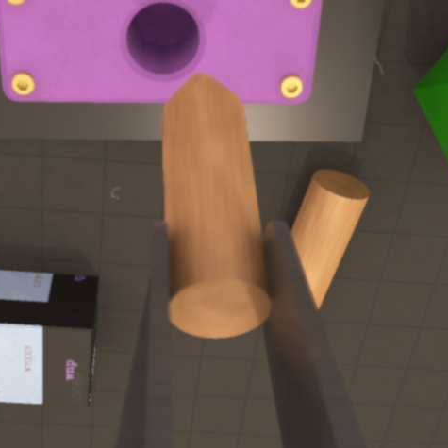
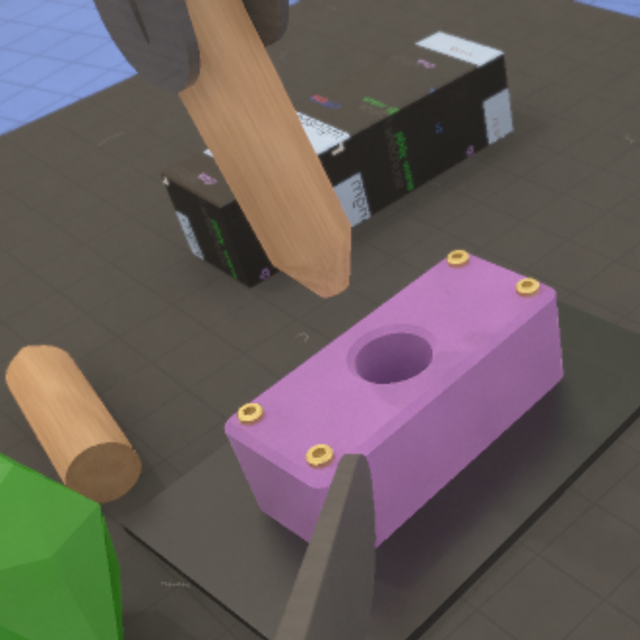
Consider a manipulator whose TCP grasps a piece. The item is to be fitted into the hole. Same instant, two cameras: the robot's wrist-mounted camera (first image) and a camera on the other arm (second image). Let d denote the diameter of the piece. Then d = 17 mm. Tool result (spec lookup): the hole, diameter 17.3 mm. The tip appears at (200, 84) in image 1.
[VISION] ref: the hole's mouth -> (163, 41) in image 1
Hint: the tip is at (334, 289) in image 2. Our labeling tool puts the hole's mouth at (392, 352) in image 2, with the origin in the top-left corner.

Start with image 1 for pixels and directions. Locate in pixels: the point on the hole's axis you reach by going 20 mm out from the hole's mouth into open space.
(163, 71)
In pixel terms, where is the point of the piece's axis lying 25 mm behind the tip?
(207, 167)
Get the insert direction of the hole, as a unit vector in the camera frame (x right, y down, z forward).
[-0.01, -0.53, 0.85]
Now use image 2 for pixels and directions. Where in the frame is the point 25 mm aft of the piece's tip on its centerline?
(274, 172)
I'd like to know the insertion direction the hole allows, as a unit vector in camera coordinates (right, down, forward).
[0.10, 0.69, 0.72]
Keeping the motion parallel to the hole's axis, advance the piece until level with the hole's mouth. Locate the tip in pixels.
(358, 368)
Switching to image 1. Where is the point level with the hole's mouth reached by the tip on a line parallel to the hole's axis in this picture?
(196, 52)
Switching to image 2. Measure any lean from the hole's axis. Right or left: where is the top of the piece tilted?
left
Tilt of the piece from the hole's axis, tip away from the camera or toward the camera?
Toward
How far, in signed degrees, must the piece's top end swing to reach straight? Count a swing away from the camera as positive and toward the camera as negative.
-14°
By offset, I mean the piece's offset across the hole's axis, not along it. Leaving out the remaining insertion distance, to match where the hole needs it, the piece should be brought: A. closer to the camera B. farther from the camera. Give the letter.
B
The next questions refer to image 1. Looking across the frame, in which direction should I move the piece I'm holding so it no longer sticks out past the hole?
To the left.
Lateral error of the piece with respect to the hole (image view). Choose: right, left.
Right
